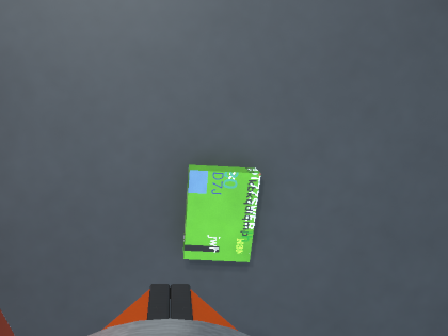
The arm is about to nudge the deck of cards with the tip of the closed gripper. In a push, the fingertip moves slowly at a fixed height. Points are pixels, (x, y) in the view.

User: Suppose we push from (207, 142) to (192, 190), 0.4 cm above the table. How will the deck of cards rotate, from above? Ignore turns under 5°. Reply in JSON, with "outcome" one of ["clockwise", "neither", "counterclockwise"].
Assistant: {"outcome": "counterclockwise"}

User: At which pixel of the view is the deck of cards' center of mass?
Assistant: (219, 214)

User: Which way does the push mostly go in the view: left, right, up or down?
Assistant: down
